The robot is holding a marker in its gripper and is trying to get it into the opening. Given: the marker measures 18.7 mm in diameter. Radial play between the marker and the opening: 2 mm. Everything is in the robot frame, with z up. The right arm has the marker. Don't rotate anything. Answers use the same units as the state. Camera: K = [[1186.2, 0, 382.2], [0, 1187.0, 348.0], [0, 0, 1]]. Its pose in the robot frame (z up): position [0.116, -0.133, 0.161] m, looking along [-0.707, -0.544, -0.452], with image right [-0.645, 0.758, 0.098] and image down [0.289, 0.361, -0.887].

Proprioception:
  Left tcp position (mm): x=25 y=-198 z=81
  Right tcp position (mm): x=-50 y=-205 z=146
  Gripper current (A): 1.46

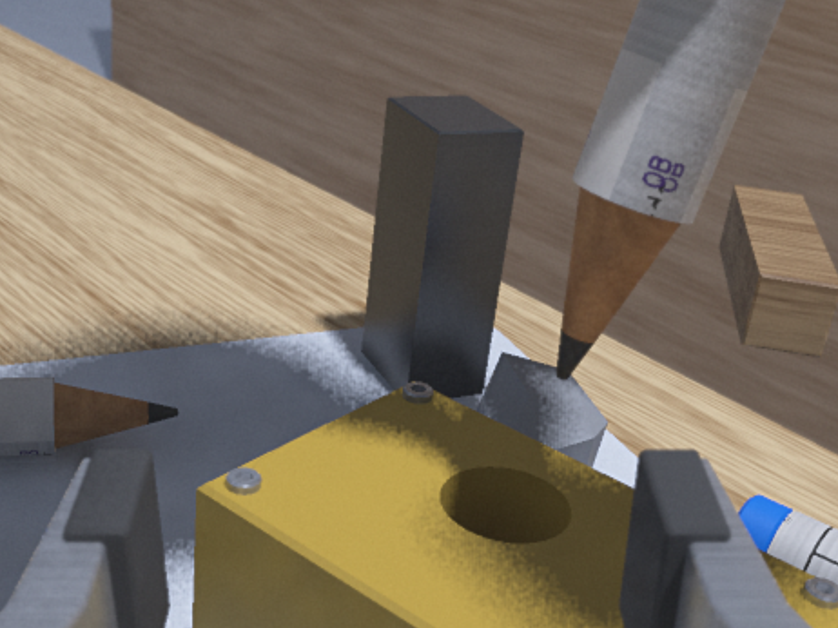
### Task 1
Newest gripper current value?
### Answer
1.46 A
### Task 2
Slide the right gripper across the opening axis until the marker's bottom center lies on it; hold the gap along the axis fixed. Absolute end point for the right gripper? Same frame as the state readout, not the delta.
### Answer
x=-52 y=-212 z=146
